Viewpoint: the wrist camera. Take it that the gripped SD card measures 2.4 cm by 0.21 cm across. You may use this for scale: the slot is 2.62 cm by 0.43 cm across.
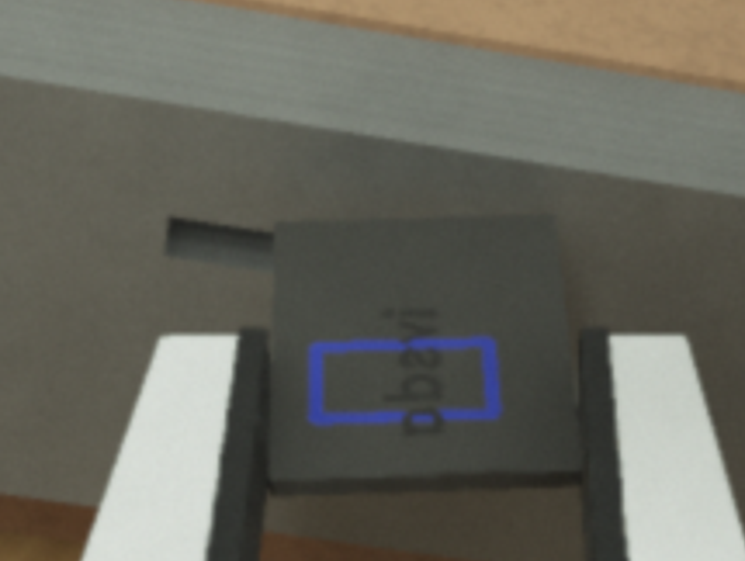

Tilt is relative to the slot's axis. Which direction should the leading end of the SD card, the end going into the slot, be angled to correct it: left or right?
right
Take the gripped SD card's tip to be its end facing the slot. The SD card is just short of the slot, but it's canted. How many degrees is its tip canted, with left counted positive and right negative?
+3°
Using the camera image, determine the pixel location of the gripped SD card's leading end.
(415, 226)
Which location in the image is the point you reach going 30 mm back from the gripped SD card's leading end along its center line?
(425, 465)
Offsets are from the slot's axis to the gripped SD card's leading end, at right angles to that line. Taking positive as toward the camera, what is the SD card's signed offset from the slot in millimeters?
+7 mm
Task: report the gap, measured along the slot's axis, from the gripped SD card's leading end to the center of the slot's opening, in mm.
3 mm
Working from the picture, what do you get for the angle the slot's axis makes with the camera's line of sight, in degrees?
36°
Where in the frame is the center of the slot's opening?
(314, 259)
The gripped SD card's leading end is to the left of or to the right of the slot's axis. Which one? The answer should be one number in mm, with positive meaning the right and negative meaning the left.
8
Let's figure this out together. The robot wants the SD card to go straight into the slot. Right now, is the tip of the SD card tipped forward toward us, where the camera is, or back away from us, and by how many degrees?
Forward toward us, 3 degrees.
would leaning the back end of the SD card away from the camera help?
no
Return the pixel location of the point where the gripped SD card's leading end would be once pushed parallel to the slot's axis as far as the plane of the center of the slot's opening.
(416, 206)
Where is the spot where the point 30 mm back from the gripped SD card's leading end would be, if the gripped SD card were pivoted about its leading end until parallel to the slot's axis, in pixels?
(403, 449)
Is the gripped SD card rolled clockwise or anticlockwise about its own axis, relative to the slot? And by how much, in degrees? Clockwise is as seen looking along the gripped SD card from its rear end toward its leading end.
Anticlockwise, 10°
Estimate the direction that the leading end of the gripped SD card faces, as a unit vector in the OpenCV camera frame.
[-0.06, -0.65, 0.76]
